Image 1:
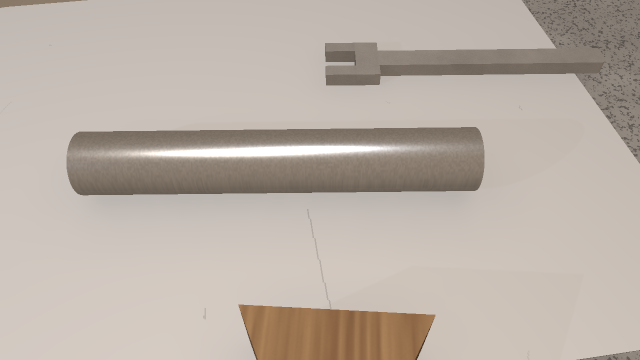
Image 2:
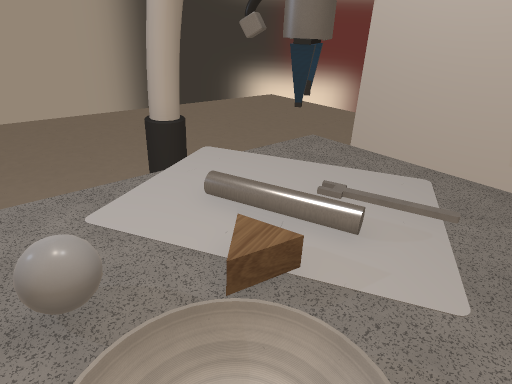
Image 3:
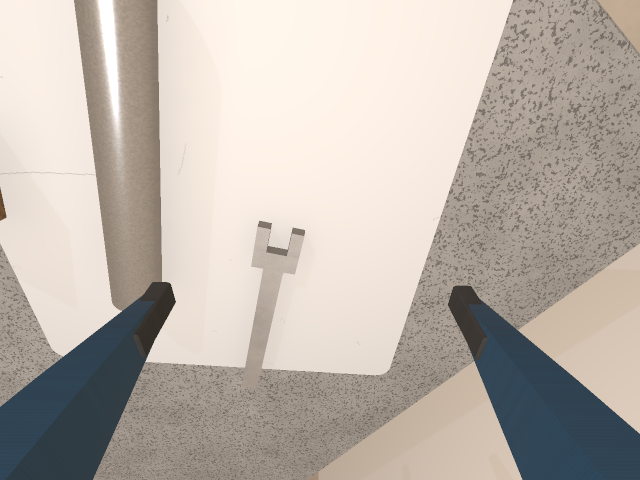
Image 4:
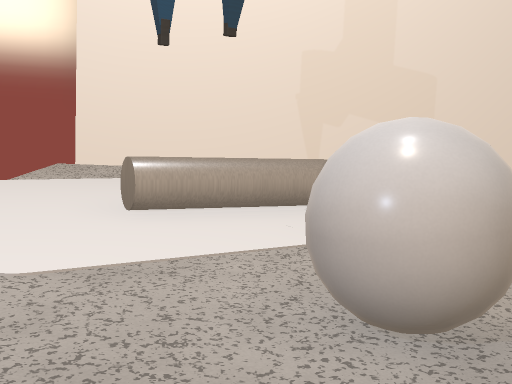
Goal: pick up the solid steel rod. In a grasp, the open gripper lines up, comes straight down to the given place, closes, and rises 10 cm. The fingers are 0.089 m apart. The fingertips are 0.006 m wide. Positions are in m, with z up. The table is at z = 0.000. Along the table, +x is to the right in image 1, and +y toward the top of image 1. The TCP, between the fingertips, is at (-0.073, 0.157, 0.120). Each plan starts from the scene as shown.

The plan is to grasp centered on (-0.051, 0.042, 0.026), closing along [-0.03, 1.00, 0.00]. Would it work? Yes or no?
No

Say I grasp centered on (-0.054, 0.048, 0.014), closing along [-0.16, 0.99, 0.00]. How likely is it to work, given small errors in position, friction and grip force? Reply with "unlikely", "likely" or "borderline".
borderline
